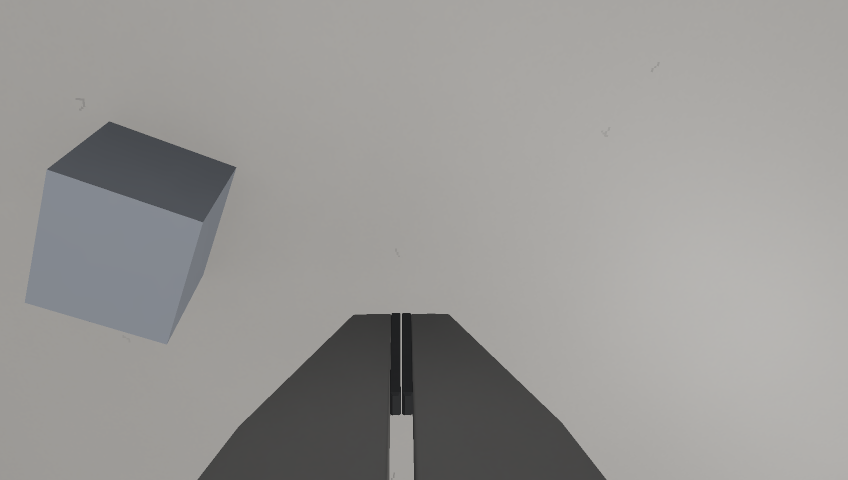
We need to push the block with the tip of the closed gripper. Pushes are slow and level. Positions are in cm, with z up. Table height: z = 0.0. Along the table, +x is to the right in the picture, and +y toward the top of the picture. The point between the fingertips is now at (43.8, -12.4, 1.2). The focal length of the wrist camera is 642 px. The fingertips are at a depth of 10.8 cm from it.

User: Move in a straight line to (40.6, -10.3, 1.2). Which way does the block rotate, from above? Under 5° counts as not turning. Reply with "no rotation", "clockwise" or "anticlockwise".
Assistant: anticlockwise
